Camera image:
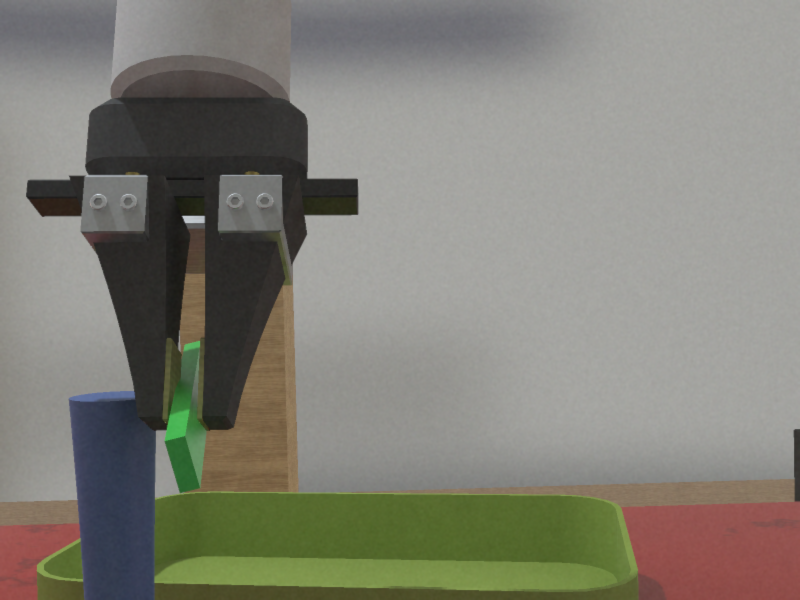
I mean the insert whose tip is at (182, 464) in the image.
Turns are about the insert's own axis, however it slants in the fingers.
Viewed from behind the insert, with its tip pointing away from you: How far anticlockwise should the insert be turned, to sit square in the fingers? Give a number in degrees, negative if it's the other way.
12

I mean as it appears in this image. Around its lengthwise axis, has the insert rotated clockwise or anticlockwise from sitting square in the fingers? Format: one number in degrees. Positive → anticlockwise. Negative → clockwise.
12
